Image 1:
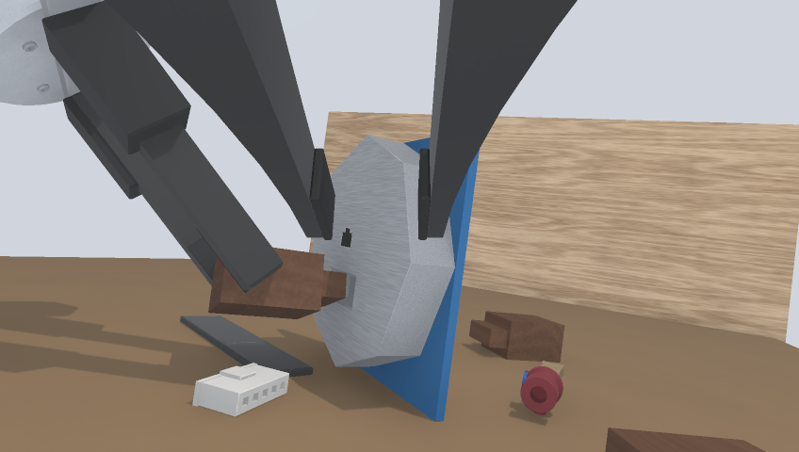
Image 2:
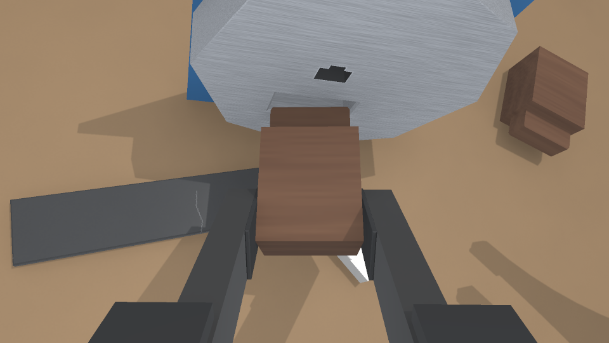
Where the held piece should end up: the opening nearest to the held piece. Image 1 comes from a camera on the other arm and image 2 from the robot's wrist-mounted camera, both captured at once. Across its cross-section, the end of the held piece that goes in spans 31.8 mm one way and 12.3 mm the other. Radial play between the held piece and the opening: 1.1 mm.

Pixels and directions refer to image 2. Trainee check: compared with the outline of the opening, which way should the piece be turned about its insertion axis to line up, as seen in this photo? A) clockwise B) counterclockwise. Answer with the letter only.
A

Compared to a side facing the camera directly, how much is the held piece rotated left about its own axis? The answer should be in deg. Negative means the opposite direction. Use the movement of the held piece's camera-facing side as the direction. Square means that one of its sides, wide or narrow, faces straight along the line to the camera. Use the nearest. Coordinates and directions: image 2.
+0.9

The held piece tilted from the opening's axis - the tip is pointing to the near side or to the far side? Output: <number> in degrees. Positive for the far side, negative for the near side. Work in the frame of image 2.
+2.5

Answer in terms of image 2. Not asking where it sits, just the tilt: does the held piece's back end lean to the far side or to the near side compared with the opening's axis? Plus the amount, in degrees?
Near side, 2.5°

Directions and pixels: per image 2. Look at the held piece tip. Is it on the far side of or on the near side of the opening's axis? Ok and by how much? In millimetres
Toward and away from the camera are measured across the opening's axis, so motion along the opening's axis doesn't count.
Far side, 2.0 mm

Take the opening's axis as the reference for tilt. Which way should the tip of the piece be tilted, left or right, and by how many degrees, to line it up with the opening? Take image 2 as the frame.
Left, 2.5 degrees

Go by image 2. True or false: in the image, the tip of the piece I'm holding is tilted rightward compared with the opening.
True

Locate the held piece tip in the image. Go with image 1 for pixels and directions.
(334, 290)

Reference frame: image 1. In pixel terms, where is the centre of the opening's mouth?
(339, 286)

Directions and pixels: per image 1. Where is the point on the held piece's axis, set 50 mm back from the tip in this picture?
(231, 280)

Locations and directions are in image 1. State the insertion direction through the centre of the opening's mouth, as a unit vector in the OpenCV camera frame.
[0.86, 0.13, 0.50]

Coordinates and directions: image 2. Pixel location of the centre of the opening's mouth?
(312, 107)

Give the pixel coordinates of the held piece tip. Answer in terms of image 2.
(310, 114)

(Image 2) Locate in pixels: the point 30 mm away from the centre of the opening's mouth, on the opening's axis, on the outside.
(315, 175)

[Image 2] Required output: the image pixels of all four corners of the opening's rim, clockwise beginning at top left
(276, 93), (357, 103), (344, 118), (268, 110)

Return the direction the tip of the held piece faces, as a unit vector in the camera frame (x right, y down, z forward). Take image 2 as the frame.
[0.01, -0.93, 0.38]

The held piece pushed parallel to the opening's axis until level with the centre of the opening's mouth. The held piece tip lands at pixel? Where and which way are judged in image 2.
(310, 109)

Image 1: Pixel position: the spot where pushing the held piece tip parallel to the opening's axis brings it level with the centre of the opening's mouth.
(338, 291)
